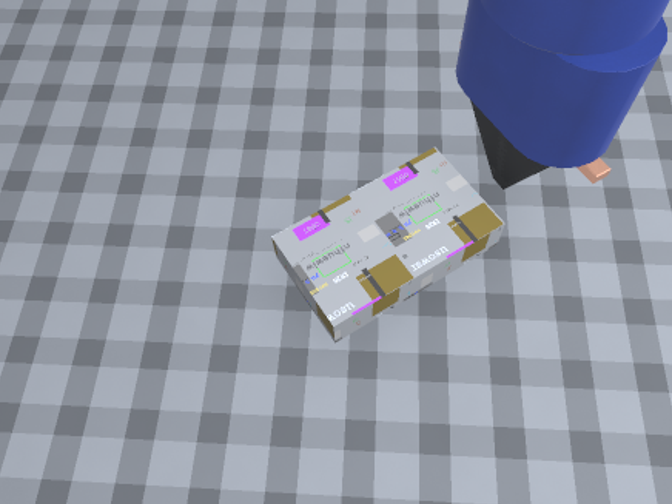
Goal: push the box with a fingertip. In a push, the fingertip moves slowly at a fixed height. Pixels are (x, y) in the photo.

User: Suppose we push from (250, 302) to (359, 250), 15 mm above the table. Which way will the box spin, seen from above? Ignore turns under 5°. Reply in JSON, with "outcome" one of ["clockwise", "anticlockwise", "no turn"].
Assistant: {"outcome": "no turn"}

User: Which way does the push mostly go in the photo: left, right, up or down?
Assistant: right
